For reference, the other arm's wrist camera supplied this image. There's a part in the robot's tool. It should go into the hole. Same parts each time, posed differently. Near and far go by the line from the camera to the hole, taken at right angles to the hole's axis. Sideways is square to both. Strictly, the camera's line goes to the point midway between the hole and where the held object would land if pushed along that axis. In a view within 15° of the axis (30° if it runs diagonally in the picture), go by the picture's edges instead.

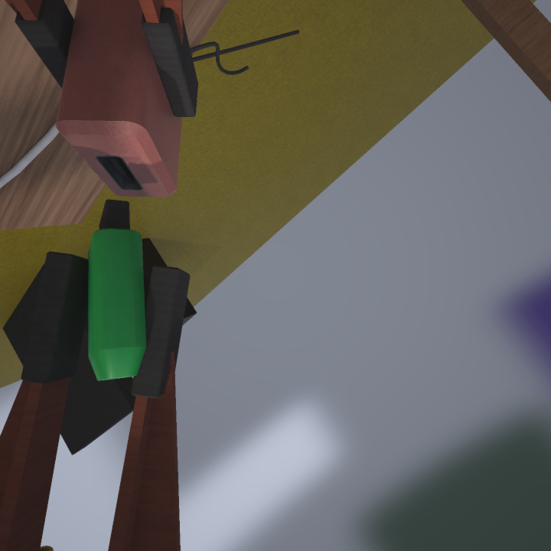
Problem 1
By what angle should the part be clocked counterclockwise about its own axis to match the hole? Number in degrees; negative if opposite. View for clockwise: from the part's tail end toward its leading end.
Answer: 28

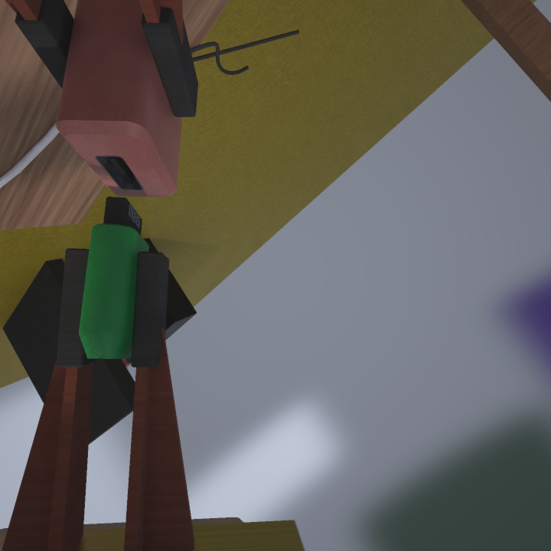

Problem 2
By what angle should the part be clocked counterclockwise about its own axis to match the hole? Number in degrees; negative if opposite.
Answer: 4

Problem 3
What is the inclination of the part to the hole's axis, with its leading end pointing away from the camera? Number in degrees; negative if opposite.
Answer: -2

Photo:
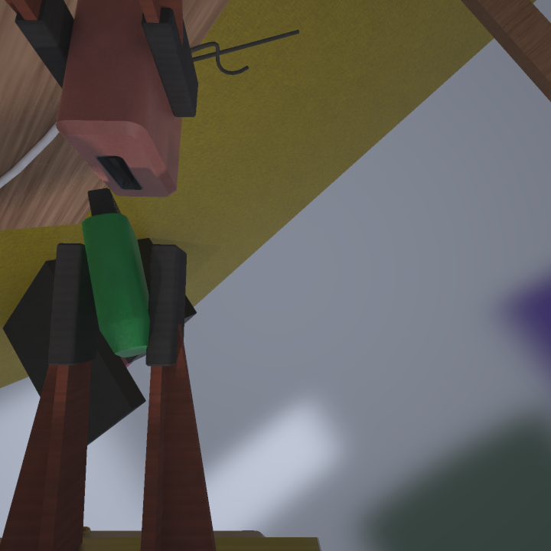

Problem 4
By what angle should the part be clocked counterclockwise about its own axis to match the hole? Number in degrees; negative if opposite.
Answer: 9

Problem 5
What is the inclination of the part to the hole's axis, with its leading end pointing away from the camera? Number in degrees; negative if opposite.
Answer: 7

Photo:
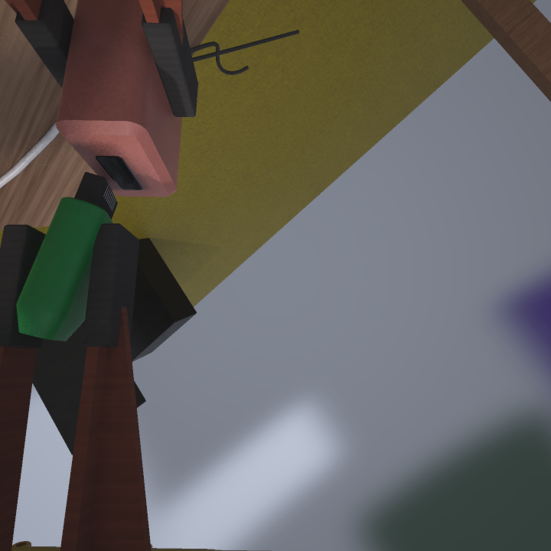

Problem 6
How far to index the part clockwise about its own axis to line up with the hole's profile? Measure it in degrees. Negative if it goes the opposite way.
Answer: -11

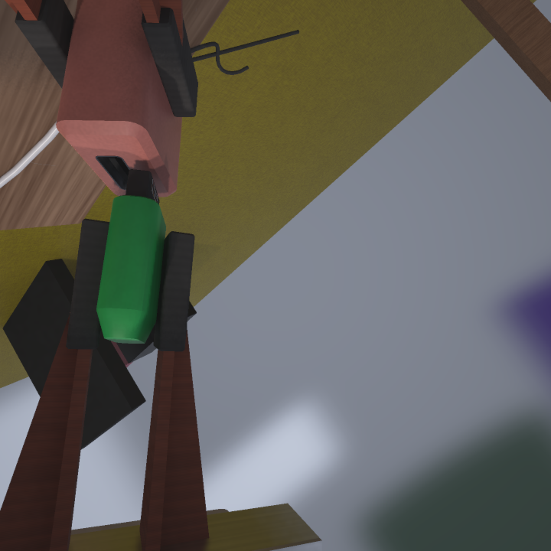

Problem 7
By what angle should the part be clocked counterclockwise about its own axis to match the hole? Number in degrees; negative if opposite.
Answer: 8

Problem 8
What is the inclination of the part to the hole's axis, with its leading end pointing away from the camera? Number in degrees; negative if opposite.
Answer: 1

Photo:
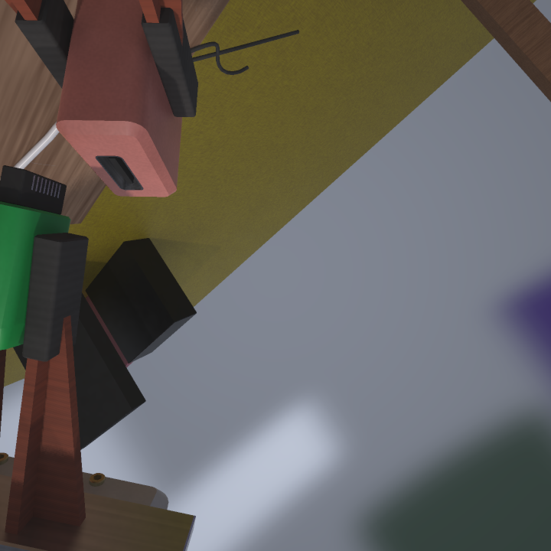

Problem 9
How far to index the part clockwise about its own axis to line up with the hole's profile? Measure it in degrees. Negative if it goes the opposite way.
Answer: 0

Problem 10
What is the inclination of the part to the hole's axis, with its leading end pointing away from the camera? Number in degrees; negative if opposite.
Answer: -19

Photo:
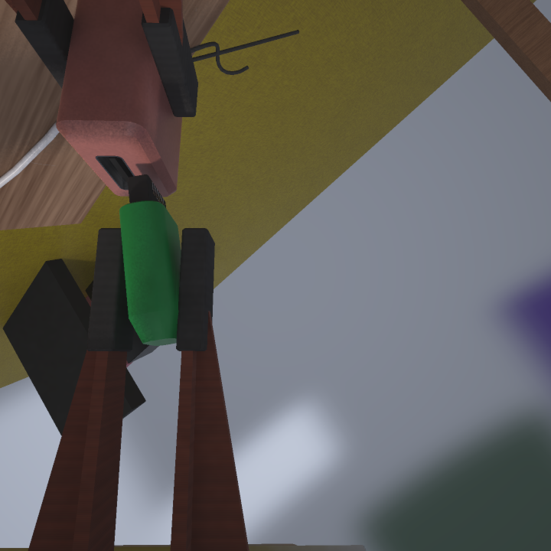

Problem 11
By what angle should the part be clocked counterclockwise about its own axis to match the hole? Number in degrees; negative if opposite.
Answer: -1

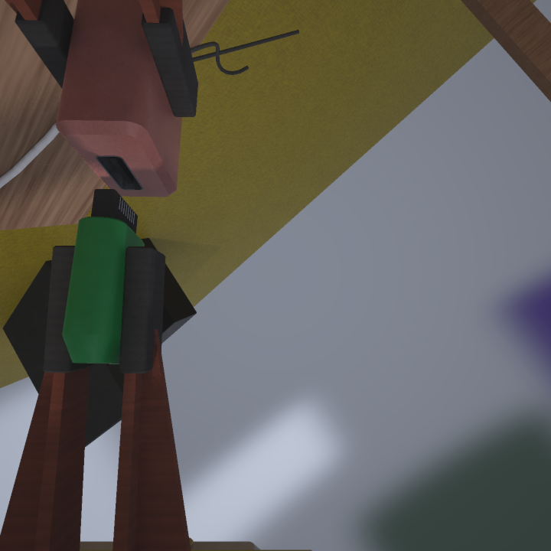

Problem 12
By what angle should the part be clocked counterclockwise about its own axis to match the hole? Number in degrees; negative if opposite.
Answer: 0

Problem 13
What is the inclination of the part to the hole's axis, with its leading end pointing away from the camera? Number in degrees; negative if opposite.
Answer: 0
